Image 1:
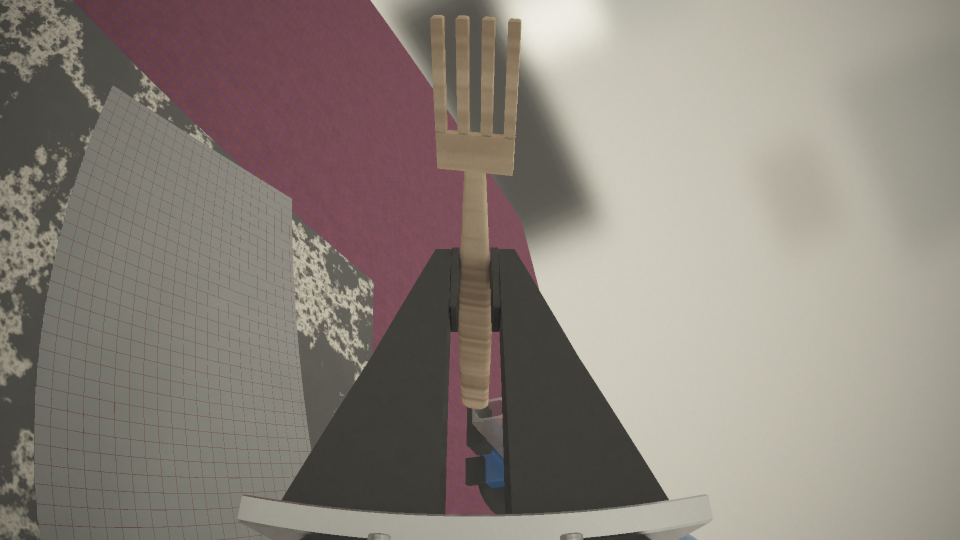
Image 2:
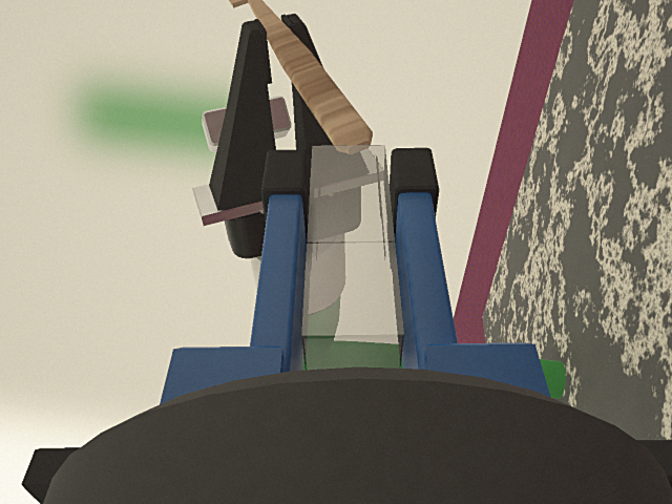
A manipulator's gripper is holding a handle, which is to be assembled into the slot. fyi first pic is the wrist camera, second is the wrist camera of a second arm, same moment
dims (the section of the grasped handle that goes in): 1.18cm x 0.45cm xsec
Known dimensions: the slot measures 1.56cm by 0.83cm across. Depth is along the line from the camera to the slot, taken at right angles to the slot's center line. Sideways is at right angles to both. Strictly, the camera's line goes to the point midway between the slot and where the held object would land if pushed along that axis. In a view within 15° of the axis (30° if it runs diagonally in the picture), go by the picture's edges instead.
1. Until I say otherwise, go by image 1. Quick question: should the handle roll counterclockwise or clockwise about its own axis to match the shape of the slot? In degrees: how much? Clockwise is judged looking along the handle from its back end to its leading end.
10° counterclockwise

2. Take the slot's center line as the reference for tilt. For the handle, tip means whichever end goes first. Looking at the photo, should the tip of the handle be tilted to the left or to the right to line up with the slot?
To the right.

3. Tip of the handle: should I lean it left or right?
Right.

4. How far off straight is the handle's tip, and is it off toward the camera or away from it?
12°, away from the camera

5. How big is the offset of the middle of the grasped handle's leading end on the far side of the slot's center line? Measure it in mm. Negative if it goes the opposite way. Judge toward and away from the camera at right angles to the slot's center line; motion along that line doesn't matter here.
-1.5

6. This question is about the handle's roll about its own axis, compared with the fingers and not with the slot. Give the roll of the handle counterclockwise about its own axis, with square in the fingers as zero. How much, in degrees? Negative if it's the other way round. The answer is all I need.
-10

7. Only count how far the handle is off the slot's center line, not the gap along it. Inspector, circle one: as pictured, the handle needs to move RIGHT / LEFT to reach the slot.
Right

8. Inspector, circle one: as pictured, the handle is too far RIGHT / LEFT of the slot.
Left
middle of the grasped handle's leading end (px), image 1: [474, 406]
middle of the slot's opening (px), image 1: [490, 409]
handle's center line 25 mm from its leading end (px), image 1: [474, 378]
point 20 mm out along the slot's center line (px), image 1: [475, 389]
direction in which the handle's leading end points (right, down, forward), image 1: [-0.01, 0.70, 0.71]
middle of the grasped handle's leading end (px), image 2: [359, 147]
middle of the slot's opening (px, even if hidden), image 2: [348, 162]
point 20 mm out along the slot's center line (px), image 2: [348, 121]
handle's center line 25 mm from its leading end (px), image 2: [329, 105]
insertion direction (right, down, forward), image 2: [0.01, 0.71, -0.70]
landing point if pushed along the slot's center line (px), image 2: [360, 173]
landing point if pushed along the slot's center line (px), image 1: [484, 417]
